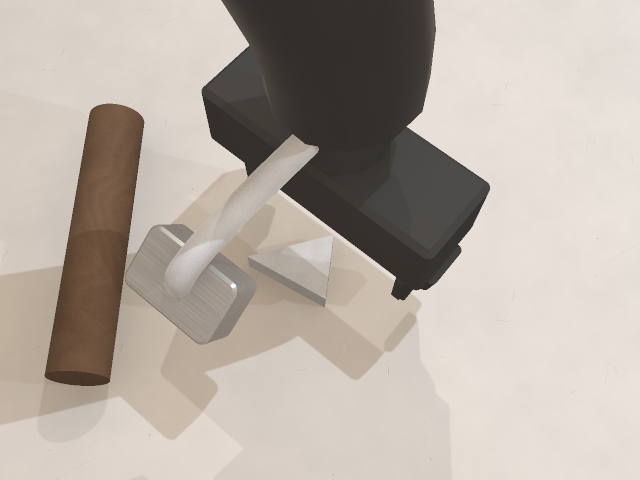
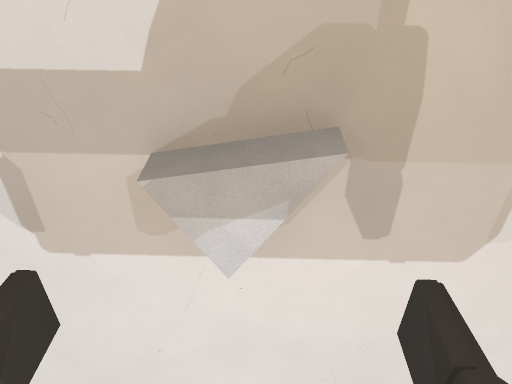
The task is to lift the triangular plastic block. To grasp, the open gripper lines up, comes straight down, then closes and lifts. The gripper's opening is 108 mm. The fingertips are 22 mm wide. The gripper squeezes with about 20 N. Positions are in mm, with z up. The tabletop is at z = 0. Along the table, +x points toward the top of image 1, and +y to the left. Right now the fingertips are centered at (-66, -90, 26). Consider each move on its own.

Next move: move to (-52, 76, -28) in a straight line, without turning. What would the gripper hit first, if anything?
The triangular plastic block

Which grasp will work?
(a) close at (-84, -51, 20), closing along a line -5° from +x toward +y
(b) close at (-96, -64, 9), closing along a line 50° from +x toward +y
(b)

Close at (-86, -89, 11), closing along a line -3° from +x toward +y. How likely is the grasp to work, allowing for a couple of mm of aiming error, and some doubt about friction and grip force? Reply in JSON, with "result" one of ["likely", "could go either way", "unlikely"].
{"result": "likely"}
